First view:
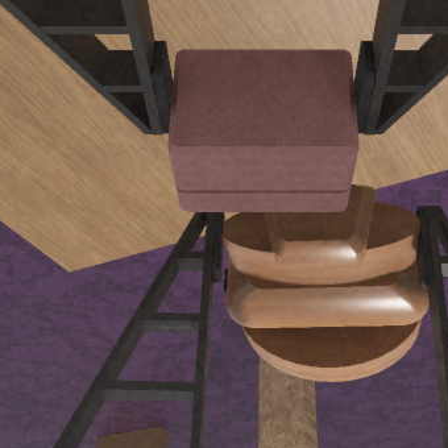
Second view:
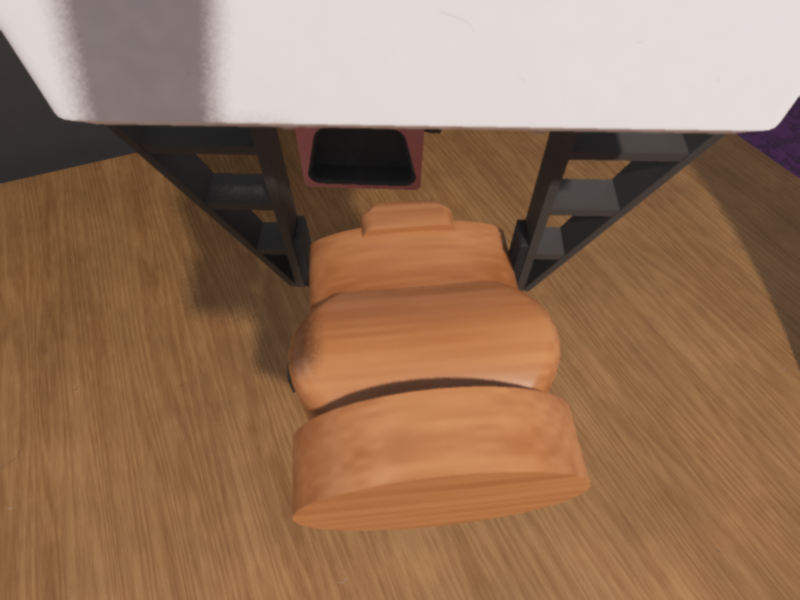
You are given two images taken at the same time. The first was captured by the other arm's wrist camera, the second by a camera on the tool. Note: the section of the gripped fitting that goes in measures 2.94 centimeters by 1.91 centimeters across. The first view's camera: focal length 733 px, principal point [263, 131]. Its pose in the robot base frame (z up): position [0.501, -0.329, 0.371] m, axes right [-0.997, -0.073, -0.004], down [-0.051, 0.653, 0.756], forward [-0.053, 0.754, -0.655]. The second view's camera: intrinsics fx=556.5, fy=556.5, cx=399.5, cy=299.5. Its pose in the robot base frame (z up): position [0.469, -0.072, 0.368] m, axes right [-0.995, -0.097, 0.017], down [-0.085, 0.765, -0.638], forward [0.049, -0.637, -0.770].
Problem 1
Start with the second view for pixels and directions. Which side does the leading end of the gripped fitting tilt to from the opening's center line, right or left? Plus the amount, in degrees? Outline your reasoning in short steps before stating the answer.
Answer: Leading end at [404, 220]
50 mm back along its center line: [427, 396]
If it were straight, that would be at [399, 397]
The difference has a component of 28.3 px right
At about 4.6 px/mm, that's 28.3 / 4.6 = 6.2 mm
Its tail end leans asin(6.2 / 50) = 7° that way, so its leading end points left
Answer: left, 7 degrees
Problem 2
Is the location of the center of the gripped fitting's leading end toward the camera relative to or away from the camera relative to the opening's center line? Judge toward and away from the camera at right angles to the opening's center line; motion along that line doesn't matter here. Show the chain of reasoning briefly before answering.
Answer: The second view: leading end at [404, 220], opening at [361, 157]
The first view: leading end at [316, 212], opening at [263, 160]
Let g be the gap along the axis, d the offset away from the second view's camera, and s the offset to the right in the second view
s ≈ 13.0 mm
In the second view it looks 14.7 mm out along the axis: 0.69 g + 0.72 d - 0.04 s = 14.7
In the first view it looks 12.7 mm out along the axis: 0.52 g - 0.85 d - 0.04 s = 12.7
Solving: g = 23.4 mm, d = -1.3 mm
Answer: toward
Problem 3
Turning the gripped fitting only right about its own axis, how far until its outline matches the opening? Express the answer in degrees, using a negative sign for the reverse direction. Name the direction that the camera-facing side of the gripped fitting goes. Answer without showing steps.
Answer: 1
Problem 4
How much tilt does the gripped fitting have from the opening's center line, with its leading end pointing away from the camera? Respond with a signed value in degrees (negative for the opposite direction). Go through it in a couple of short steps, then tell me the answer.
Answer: Leading end at [404, 220]
50 mm back along its center line: [427, 396]
If it were straight, that would be at [399, 397]
The difference has a component of 0.9 px toward the camera
At about 1.82 px/mm, that's 0.9 / 1.82 = 0.5 mm
Its tail end leans asin(0.5 / 50) = 1° that way, so its leading end points away from the camera
Answer: 1
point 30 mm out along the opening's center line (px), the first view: [263, 222]
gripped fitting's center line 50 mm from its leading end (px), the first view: [327, 289]
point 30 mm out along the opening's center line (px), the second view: [353, 239]
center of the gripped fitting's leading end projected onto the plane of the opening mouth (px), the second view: [406, 157]
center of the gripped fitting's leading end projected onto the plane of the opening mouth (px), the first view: [323, 163]
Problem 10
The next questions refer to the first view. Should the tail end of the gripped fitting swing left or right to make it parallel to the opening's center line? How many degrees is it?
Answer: left, 7 degrees
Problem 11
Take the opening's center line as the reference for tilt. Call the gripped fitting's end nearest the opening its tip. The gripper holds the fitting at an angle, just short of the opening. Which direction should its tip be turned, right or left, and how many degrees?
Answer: Right, 7 degrees
